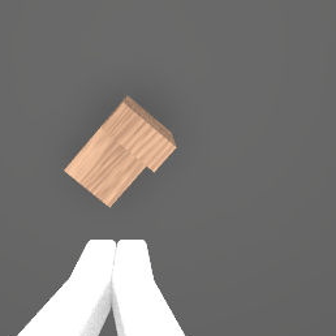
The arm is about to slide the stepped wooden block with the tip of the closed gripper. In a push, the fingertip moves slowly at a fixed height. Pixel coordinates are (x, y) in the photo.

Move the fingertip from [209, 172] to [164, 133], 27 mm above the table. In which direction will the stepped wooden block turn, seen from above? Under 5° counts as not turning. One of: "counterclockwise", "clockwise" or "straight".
counterclockwise
